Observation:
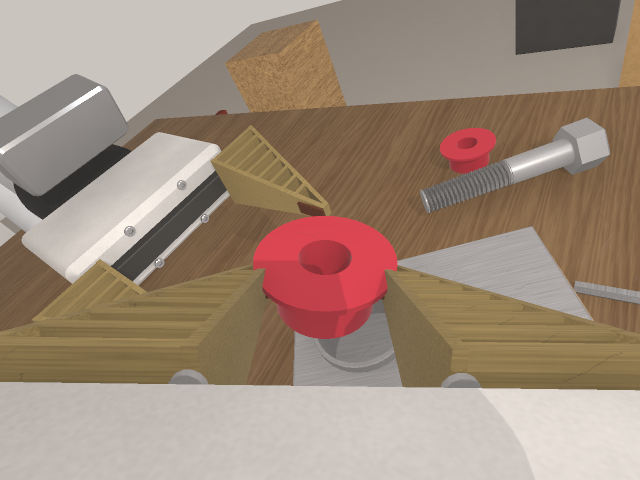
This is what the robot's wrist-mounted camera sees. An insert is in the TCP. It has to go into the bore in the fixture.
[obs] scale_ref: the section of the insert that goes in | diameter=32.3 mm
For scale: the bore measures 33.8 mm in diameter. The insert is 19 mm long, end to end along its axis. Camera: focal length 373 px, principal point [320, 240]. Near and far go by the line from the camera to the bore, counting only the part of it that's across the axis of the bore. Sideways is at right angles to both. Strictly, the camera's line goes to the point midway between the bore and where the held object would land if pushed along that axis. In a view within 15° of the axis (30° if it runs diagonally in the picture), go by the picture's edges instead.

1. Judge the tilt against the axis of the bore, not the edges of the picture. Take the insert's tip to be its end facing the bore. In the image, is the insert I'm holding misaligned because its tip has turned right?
No

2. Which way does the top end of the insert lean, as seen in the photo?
Right

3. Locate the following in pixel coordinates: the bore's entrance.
[359, 318]

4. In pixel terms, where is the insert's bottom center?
[324, 299]

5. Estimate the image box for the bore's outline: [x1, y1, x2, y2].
[315, 280, 406, 362]

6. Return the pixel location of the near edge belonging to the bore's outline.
[381, 355]

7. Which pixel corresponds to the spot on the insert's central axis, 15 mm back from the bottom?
[324, 266]

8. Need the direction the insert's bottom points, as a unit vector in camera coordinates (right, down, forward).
[0.00, 0.78, 0.62]

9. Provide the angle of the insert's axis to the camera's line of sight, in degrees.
43°

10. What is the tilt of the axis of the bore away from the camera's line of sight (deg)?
36°

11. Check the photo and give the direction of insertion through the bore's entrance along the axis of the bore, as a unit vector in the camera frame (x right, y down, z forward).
[0.35, 0.67, 0.66]

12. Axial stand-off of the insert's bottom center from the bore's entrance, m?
0.016 m

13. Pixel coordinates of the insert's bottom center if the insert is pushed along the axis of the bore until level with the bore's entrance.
[339, 323]
